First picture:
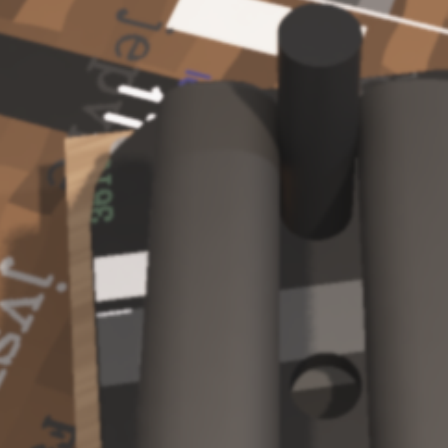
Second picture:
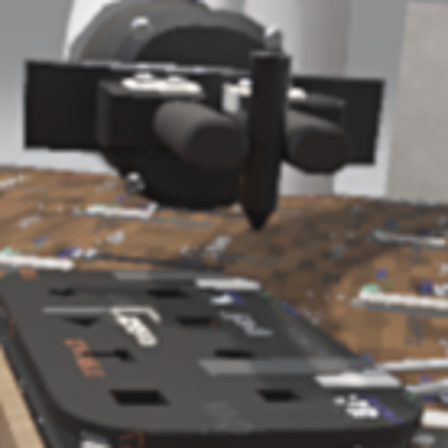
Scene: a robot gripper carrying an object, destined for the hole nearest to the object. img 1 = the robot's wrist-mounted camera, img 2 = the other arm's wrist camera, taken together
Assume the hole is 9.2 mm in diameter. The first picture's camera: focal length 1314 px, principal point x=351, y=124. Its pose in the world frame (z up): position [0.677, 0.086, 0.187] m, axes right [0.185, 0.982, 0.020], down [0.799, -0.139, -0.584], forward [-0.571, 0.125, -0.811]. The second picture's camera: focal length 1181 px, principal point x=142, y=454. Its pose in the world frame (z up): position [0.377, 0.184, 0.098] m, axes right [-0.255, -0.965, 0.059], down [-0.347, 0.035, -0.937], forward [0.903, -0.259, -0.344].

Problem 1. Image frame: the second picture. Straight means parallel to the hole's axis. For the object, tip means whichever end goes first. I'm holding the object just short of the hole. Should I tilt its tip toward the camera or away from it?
Toward the camera.
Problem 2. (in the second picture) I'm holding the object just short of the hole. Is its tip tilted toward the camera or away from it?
Away from the camera.
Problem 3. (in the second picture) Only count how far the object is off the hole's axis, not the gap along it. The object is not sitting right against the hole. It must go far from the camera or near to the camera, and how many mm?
Far from the camera, by 5.6 mm.
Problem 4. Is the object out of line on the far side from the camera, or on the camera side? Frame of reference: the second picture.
On the camera side, 5.6 mm.
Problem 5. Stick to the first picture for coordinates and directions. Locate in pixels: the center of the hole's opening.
x=326, y=385
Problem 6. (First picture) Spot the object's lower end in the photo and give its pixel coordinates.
x=315, y=233
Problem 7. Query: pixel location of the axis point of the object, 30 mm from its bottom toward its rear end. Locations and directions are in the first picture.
x=319, y=59
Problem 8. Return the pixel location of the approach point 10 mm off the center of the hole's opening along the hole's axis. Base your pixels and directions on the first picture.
x=326, y=350
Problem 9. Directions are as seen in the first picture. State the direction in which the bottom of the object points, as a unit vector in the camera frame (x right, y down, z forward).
[-0.03, 0.62, 0.79]
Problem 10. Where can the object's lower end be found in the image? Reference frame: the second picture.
x=256, y=230
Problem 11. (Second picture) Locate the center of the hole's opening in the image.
x=234, y=354
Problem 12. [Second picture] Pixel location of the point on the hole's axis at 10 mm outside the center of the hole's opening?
x=238, y=308
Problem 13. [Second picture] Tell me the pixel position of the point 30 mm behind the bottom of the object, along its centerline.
x=270, y=74
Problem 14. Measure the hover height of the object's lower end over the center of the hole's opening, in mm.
27.5 mm
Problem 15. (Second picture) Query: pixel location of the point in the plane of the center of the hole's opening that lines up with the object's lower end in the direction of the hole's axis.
x=244, y=362
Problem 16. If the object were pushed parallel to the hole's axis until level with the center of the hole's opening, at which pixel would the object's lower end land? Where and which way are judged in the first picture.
x=316, y=343
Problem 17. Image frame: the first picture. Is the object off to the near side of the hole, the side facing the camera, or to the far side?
far
